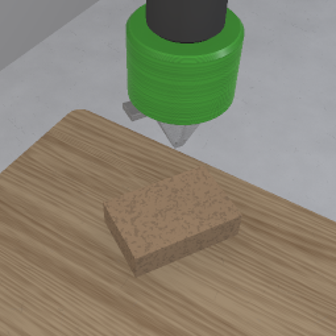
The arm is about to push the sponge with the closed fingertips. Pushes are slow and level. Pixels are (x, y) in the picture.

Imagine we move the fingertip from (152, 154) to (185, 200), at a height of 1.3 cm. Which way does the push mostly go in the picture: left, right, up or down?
down

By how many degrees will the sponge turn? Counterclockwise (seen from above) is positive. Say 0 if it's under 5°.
-14
